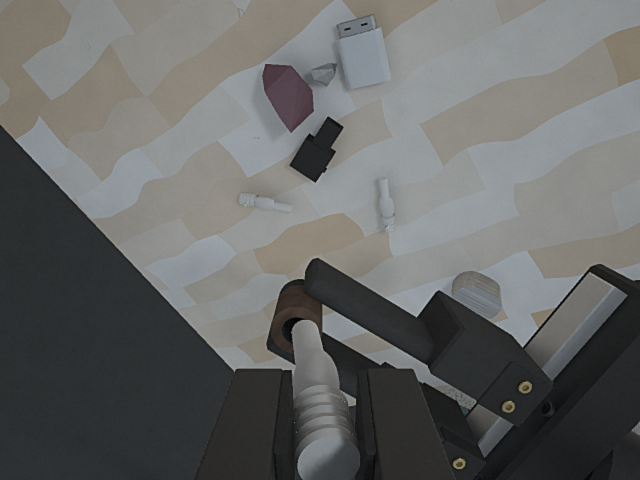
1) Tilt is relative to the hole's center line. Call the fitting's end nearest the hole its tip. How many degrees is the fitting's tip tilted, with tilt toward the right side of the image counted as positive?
-7°
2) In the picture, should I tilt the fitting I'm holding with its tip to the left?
No
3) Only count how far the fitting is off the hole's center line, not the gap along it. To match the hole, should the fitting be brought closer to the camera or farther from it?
Farther
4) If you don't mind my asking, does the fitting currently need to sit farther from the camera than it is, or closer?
farther
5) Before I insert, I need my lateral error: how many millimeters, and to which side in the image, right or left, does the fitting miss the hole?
2.3 mm, right
